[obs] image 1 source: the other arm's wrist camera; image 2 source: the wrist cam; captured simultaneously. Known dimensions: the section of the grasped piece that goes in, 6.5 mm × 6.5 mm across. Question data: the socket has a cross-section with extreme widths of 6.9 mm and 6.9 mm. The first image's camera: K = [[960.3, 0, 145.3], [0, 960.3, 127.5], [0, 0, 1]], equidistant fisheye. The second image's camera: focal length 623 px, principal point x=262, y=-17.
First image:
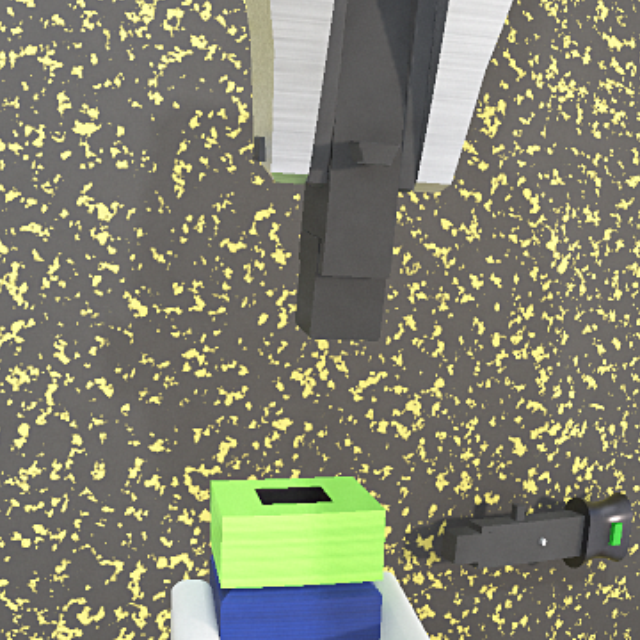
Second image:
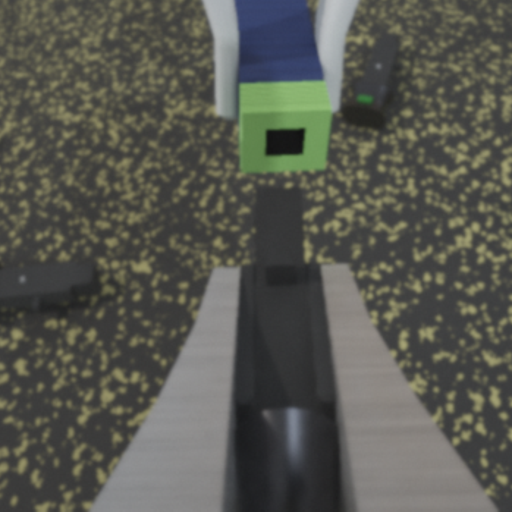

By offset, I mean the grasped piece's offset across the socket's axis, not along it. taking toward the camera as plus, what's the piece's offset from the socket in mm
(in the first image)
+5.0 mm

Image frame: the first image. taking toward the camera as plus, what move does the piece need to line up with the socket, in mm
-5.0 mm

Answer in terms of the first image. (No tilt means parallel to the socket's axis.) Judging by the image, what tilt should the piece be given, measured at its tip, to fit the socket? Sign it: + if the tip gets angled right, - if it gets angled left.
6°

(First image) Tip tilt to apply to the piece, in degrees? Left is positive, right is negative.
-6°

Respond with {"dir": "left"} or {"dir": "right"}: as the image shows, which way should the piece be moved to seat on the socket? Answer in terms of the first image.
{"dir": "left"}

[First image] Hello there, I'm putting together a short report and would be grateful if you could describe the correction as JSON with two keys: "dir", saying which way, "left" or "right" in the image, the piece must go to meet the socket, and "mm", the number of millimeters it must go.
{"dir": "left", "mm": 4.0}

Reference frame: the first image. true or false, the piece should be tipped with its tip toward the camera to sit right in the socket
true
